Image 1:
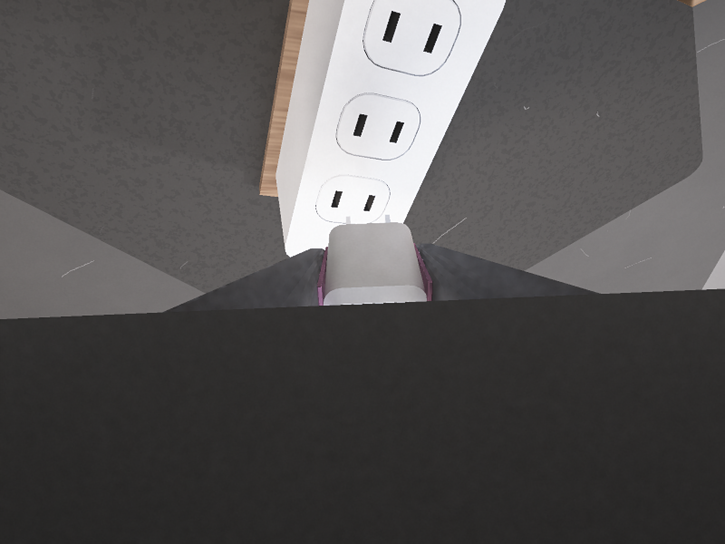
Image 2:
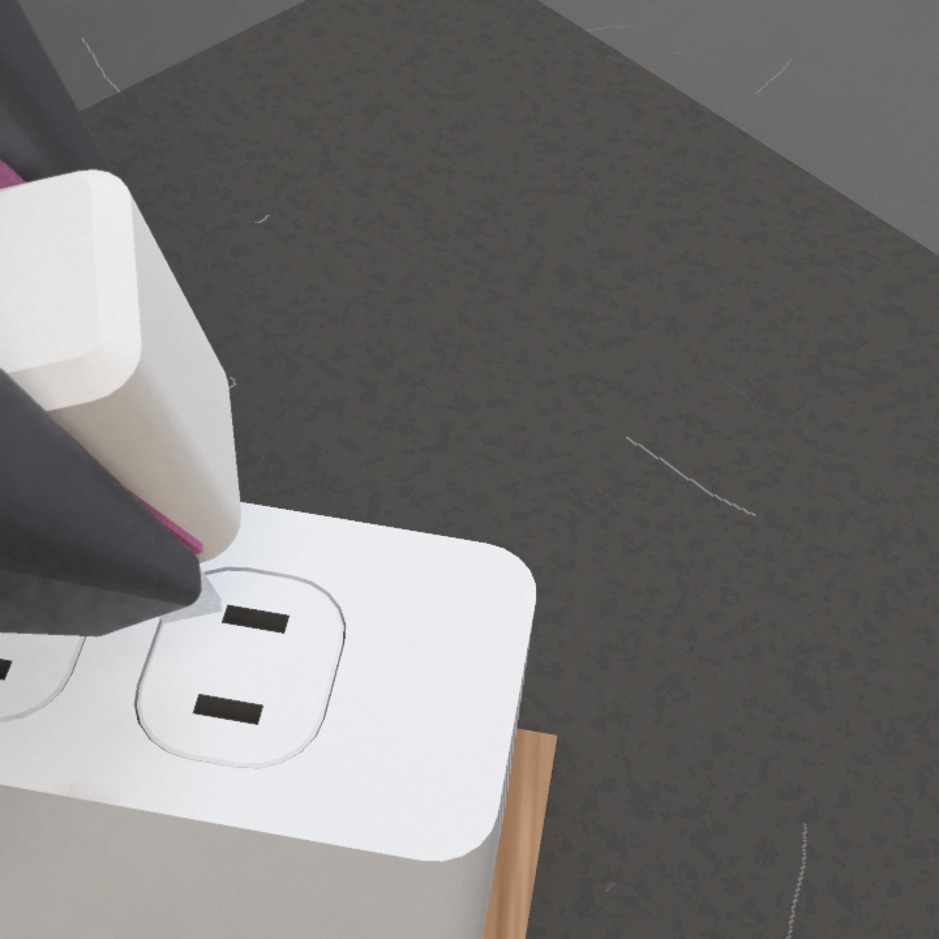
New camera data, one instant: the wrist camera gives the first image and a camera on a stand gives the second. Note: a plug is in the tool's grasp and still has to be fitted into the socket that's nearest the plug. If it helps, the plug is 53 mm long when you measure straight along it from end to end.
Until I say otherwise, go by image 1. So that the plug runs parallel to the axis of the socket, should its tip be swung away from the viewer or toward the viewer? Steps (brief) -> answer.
Tip at (367, 223)
30 mm back along its center line: (371, 274)
If it were straight, that would be at (390, 292)
The difference has a component of 18.4 px toward the viewer
At about 2.26 px/mm, that's 18.4 / 2.26 = 8.1 mm
Its back end leans asin(8.1 / 30) = 16° that way, so its tip points away from the viewer
Final answer: Toward
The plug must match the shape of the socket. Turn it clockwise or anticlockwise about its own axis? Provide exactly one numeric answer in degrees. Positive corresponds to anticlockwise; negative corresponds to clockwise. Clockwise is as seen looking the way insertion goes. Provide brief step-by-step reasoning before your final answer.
Across its tip, its midline runs from (346, 224) to (389, 222)
Matched to the socket, that would run from (347, 218) to (388, 228)
So it's rolled about 18° anticlockwise
Final answer: -18
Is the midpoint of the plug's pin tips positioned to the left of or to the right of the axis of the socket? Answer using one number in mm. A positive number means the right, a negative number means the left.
2.5
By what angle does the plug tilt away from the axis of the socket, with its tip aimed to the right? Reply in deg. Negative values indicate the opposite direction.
7
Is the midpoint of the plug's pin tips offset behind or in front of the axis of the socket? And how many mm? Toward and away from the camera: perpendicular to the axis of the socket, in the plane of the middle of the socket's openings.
In front, 4.4 mm
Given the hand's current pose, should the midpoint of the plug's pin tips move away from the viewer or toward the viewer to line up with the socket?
Away
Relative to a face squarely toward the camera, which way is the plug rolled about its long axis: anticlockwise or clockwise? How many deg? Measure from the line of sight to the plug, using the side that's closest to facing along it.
Clockwise, 2°
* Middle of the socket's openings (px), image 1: (353, 201)
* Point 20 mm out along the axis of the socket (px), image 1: (364, 238)
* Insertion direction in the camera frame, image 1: [-0.21, -0.73, 0.66]
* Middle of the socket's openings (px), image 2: (242, 663)
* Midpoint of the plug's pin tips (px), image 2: (189, 559)
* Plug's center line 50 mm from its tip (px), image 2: (12, 298)
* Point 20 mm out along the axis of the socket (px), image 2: (235, 556)
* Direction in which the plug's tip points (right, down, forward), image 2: [0.15, 0.47, 0.87]
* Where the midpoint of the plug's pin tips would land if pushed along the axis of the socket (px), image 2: (199, 656)
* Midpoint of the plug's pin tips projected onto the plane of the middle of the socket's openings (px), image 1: (356, 190)
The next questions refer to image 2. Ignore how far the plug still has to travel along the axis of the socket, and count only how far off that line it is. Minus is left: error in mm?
-4.8 mm
